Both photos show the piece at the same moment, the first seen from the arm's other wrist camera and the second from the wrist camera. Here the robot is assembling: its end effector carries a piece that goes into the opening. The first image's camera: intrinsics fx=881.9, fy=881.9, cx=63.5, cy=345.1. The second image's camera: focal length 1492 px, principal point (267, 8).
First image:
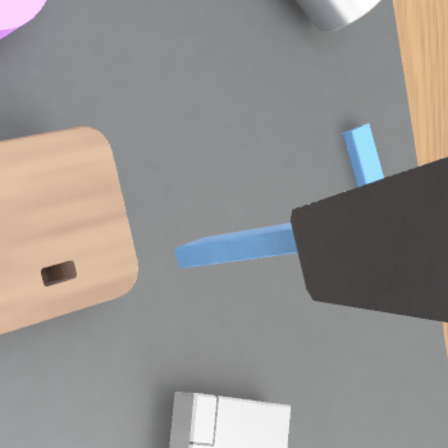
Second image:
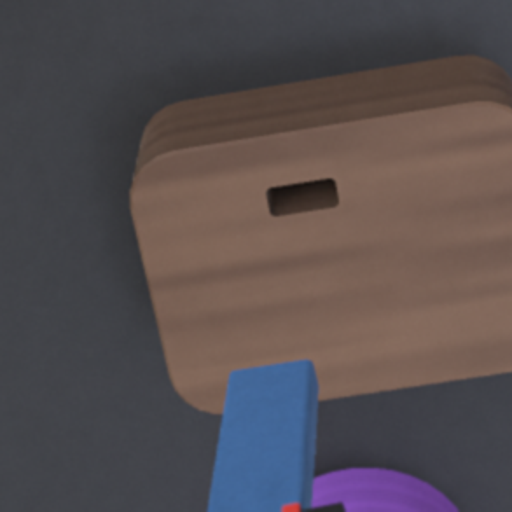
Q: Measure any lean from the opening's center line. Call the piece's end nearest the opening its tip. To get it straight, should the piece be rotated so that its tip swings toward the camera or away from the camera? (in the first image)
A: Away from the camera
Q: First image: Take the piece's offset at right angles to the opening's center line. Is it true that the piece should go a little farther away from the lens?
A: No
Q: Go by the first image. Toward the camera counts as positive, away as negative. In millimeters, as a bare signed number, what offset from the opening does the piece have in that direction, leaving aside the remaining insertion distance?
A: -3.0
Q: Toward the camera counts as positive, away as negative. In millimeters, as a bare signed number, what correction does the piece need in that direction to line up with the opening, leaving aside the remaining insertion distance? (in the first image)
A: 3.0
